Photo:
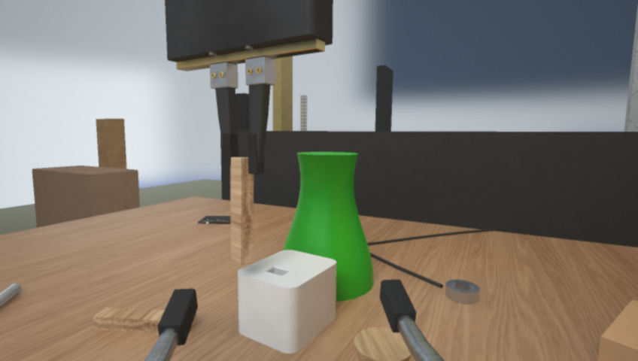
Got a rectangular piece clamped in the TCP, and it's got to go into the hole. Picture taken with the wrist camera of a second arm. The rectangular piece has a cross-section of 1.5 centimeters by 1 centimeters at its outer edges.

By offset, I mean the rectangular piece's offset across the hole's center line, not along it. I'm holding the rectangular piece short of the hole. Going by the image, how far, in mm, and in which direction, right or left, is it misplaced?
26 mm, left

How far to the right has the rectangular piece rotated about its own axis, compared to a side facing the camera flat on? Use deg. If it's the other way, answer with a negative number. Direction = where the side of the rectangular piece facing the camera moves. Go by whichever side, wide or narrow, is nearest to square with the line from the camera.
29

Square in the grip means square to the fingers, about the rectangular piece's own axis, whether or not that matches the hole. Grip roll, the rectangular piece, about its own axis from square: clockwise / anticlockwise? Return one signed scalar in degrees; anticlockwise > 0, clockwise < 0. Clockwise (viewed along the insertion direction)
-16

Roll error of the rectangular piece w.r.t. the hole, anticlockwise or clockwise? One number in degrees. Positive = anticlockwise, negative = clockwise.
-16

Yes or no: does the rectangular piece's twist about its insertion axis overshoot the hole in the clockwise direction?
Yes

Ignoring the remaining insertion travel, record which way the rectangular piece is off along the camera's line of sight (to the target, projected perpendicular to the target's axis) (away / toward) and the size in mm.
Toward, 6 mm

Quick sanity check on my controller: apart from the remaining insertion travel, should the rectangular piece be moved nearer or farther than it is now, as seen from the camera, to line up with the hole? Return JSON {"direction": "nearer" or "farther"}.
{"direction": "farther"}
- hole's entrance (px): [277, 270]
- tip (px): [242, 261]
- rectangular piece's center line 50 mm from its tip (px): [242, 193]
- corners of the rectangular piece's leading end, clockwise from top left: [232, 260], [242, 258], [252, 262], [241, 265]
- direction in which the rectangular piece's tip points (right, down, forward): [-0.02, 1.00, 0.07]
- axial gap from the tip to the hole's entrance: 1.1 cm
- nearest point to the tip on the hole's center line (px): [277, 256]
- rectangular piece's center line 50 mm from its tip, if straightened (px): [240, 193]
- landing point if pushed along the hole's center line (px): [242, 276]
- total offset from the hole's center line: 2.7 cm
